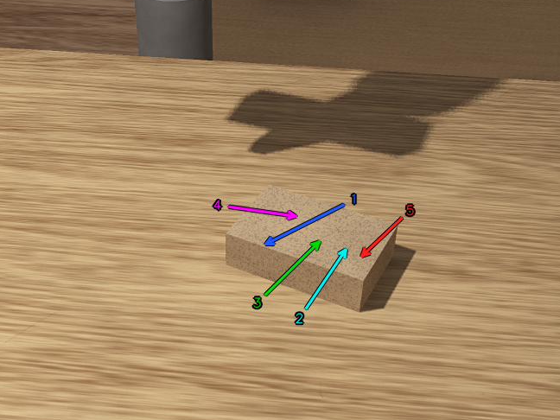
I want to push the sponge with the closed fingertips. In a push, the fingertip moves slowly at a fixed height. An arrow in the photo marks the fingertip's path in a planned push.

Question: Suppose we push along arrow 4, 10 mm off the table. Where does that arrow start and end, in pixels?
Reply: From (229, 206) to (295, 216)

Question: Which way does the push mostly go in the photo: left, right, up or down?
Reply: right

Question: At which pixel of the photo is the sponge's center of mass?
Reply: (311, 244)

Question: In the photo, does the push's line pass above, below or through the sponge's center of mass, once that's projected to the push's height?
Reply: Above it

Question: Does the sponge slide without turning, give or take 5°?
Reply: No.
